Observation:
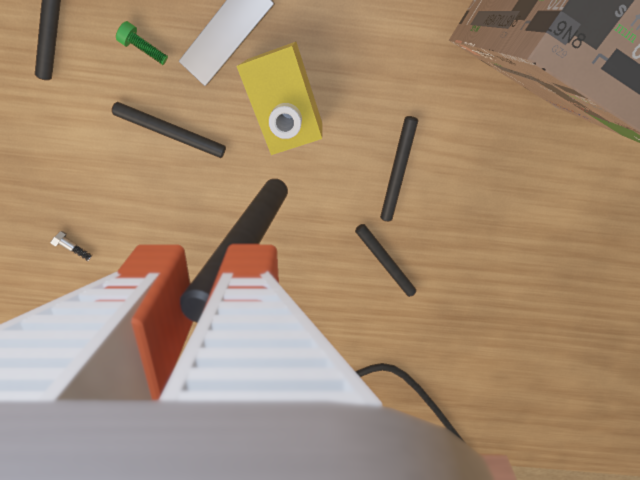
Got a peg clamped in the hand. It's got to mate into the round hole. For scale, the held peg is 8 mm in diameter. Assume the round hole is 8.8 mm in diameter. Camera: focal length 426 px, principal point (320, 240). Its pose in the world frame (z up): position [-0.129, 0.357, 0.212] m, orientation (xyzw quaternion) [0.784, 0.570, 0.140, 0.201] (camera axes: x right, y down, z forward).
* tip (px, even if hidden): (276, 189)
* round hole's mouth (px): (284, 122)
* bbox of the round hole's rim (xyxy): [275, 113, 294, 132]
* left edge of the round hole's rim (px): (275, 122)
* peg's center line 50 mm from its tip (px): (222, 271)

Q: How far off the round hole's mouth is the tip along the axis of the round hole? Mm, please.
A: Unclear from nearly end-on: about 64 to 86 mm. A look from the side would settle it.
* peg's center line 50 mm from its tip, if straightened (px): (253, 274)
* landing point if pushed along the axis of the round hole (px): (292, 130)

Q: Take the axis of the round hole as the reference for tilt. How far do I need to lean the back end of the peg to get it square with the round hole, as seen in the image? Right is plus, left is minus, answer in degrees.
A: 8°

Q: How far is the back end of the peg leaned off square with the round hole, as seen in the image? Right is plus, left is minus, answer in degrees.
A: -8°

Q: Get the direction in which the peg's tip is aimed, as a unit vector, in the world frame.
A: [0.05, 0.13, -0.99]

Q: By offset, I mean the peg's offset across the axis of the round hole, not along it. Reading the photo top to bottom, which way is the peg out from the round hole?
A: Toward the bottom

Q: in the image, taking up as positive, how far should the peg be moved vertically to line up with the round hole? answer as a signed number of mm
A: +3.5 mm

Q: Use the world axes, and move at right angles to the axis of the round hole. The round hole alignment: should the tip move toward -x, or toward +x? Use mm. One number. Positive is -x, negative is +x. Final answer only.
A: 4.4

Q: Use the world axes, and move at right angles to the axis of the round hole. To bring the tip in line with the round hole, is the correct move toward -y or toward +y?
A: -y

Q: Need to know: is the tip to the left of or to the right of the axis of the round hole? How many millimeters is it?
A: right, 3.5 mm

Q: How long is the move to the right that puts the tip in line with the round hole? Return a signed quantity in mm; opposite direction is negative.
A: -3.5

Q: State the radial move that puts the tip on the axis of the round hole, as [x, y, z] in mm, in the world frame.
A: [-4.4, -2.2, 0.0]
